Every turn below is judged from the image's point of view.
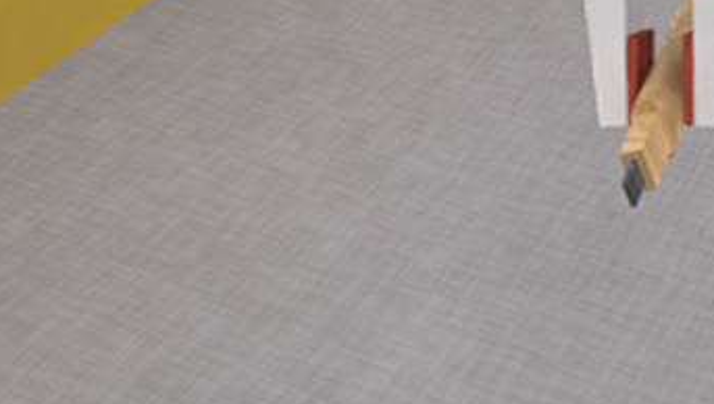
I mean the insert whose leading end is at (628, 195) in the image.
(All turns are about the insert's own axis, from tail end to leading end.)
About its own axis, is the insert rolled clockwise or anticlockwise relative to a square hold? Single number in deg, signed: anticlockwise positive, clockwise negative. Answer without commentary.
15
